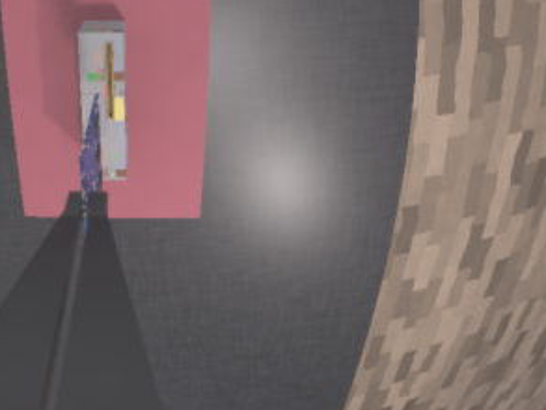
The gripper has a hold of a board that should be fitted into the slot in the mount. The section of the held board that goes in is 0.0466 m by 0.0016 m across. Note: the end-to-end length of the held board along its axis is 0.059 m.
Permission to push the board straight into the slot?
Yes. It's lined up and straight, so guide it straight in.
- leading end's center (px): (99, 140)
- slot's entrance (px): (109, 82)
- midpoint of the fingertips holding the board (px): (88, 199)
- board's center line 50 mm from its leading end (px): (87, 200)
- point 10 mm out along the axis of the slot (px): (108, 87)
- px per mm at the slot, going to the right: 1.6
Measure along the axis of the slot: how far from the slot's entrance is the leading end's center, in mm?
Hard to tell at this size: probably 57 to 88 mm. A closer look would settle it.
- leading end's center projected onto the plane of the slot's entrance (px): (109, 82)
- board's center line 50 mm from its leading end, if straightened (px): (88, 199)
